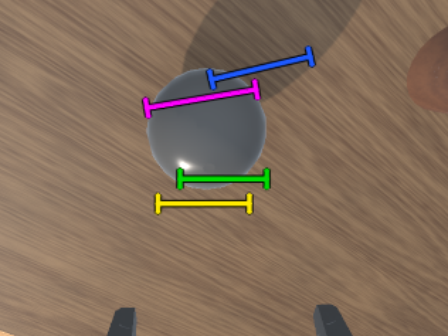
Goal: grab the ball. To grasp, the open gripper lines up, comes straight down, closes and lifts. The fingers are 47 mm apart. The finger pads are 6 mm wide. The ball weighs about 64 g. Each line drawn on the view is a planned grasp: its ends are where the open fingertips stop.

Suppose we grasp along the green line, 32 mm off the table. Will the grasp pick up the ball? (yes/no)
no
